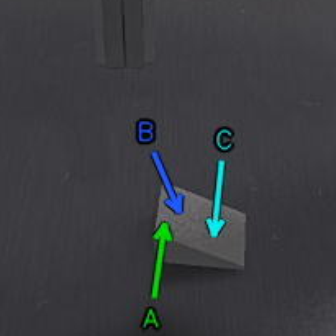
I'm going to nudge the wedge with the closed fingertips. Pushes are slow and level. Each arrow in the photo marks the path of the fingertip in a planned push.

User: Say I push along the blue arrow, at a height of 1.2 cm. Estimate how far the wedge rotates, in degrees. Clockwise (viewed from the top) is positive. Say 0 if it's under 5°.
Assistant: -10
